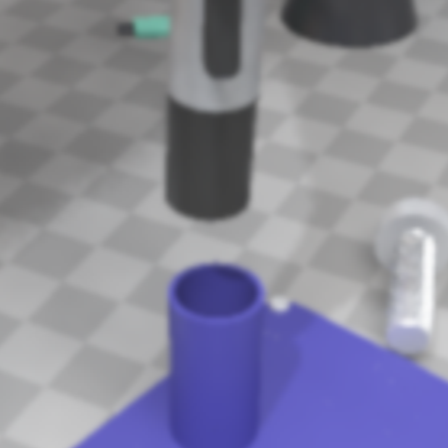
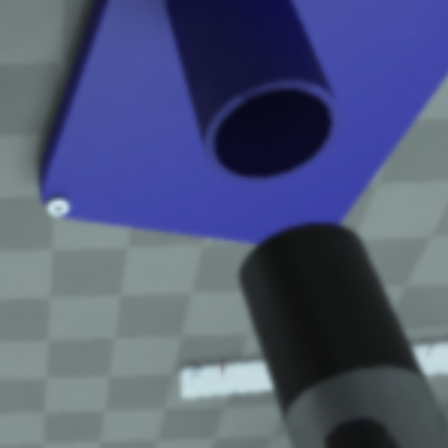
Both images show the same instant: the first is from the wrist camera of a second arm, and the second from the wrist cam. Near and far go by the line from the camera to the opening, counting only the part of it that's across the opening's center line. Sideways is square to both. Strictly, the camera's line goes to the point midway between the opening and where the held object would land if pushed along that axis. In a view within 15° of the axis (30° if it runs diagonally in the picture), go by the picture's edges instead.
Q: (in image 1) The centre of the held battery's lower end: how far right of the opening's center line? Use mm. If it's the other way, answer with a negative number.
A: -2
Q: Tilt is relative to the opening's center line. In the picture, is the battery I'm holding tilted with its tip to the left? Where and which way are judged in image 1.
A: Yes
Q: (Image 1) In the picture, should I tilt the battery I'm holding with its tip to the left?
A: No
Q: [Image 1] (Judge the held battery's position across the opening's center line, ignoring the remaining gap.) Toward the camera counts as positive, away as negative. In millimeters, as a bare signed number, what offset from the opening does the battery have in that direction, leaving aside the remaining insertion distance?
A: 2
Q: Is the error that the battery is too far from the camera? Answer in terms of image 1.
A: No
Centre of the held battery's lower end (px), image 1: [207, 198]
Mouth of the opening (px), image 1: [216, 291]
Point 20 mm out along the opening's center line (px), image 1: [217, 218]
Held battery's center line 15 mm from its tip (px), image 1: [210, 136]
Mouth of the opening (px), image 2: [272, 135]
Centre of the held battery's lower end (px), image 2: [300, 265]
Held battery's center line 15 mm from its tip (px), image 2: [331, 344]
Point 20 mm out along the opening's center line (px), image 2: [302, 223]
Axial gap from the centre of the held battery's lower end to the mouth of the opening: 26 mm
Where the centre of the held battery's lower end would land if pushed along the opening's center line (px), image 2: [260, 147]
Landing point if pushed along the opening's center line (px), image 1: [206, 296]
